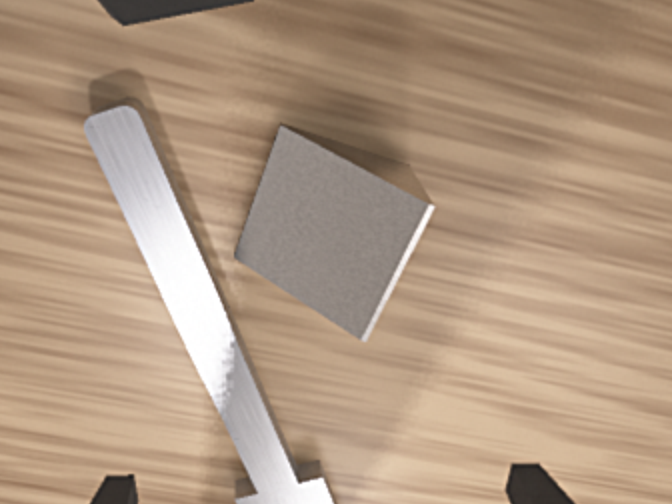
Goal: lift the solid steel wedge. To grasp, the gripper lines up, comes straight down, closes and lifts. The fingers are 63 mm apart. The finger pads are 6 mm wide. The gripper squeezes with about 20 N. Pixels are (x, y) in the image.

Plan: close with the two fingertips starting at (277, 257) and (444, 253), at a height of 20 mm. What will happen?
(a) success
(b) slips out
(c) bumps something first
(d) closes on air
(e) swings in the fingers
b
